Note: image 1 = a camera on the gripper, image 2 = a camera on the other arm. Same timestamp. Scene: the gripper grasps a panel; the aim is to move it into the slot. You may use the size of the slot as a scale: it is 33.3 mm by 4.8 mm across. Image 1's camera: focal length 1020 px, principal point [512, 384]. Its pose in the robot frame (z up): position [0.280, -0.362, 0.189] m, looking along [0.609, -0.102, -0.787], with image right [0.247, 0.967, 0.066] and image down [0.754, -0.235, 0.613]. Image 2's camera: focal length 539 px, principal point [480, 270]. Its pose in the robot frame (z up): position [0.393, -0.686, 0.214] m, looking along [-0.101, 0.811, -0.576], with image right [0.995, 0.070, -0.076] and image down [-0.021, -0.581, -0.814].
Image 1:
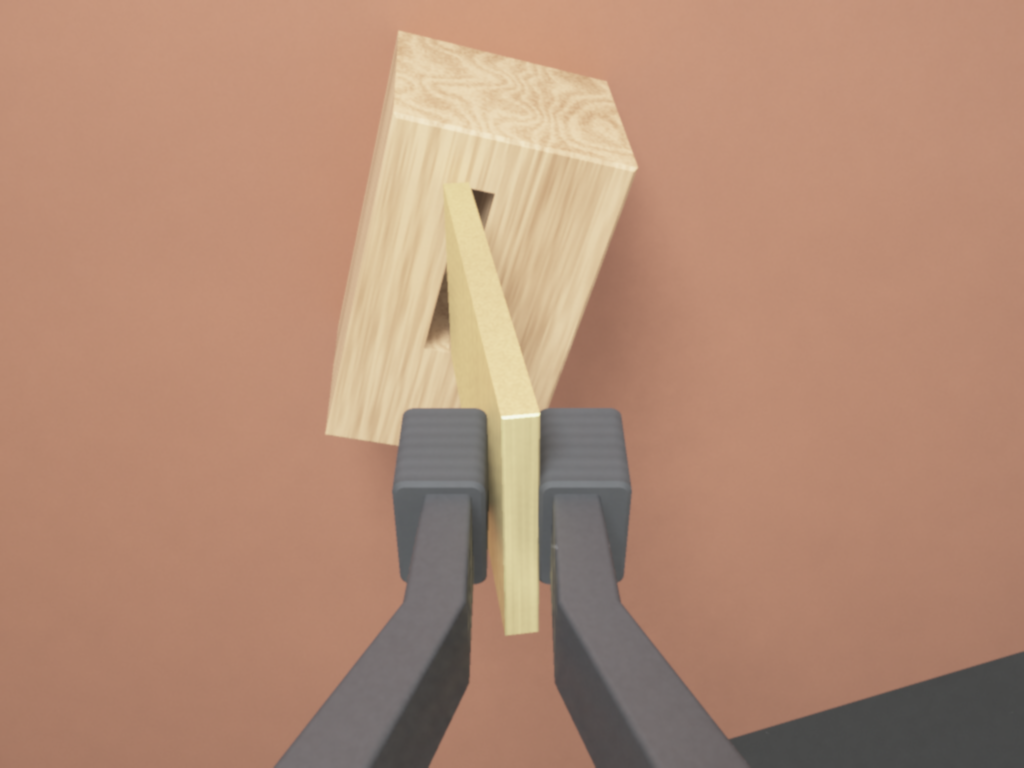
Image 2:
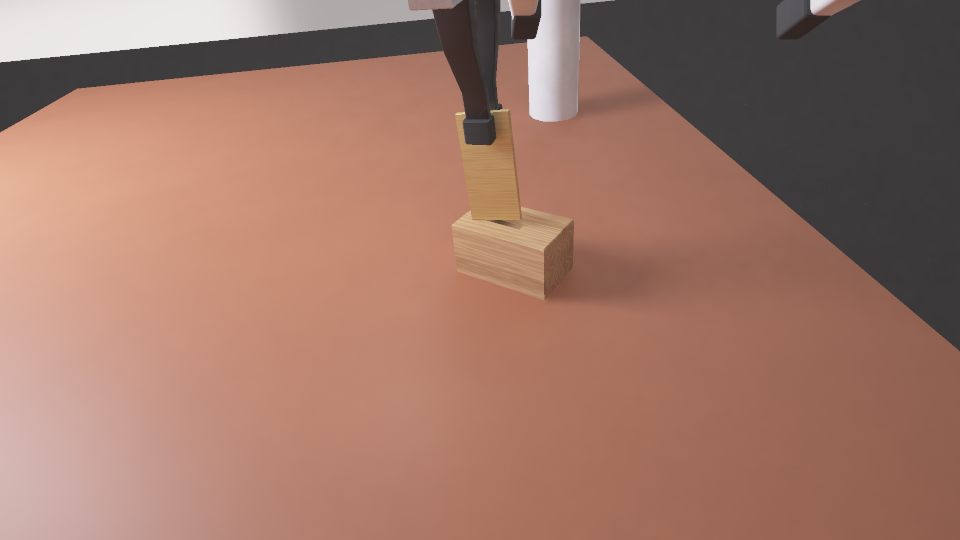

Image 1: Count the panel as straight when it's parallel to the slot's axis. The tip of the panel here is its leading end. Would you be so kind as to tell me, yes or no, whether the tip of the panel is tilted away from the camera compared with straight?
Yes

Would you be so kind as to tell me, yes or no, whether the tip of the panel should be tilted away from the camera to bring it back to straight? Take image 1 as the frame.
No

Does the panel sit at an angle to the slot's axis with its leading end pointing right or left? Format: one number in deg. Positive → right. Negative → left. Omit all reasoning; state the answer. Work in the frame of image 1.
-4.7

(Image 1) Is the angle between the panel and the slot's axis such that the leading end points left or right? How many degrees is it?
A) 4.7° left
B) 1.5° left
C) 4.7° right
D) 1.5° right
A

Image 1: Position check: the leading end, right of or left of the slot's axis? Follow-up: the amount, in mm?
right, 0.3 mm

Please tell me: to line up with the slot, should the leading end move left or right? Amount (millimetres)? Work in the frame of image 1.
left, 0.3 mm

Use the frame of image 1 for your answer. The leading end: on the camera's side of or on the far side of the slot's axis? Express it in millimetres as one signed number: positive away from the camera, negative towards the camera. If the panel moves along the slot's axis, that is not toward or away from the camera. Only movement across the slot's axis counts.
-1.5

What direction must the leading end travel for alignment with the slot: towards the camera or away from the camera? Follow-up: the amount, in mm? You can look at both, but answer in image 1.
away, 1.5 mm

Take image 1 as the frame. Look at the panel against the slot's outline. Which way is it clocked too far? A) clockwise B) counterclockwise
B

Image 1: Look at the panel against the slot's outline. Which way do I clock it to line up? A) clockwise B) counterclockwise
A

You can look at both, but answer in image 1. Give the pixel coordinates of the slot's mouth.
[457, 275]

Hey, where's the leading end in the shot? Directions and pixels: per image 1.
[459, 273]

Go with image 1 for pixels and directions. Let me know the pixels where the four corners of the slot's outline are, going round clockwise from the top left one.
[466, 187], [495, 193], [449, 353], [423, 348]

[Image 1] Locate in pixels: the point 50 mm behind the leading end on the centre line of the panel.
[499, 441]

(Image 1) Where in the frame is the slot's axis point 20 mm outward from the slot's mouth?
[460, 342]

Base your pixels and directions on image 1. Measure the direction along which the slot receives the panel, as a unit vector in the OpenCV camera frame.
[-0.07, -0.61, 0.79]

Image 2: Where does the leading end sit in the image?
[496, 218]

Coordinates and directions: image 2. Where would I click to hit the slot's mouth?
[499, 221]

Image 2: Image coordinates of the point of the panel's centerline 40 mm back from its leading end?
[488, 158]

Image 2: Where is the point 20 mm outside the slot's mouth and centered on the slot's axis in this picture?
[497, 194]

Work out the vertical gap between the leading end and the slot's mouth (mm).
1.9 mm

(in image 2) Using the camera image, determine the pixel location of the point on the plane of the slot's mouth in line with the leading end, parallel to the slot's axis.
[497, 221]

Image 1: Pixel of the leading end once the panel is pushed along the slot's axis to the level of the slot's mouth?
[459, 267]

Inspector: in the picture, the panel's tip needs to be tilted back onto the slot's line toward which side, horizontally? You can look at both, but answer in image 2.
Left

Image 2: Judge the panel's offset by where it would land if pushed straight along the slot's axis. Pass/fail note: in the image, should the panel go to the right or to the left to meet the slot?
To the right

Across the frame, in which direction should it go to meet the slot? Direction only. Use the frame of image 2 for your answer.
right
